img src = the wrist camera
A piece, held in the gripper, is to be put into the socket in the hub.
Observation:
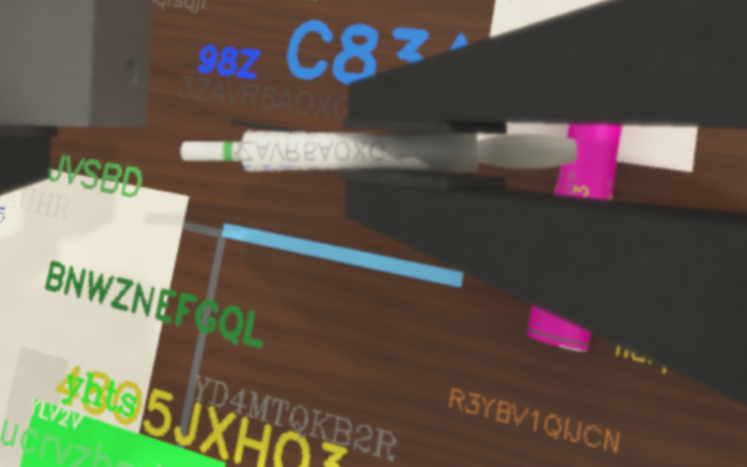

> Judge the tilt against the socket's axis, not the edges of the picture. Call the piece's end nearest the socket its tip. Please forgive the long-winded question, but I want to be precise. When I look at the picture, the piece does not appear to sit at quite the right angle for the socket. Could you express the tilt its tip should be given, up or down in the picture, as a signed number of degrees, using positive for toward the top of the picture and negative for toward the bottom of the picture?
+2°
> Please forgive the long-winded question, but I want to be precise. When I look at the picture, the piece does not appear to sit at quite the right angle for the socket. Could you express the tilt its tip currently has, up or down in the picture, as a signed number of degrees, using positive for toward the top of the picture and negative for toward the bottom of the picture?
-2°
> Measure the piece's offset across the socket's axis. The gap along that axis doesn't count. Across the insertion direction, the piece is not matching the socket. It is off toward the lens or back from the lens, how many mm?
Back from the lens, 24 mm.
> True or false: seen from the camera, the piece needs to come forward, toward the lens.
True
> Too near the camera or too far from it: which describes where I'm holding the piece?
Too far from it.
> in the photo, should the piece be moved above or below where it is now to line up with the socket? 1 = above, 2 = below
1
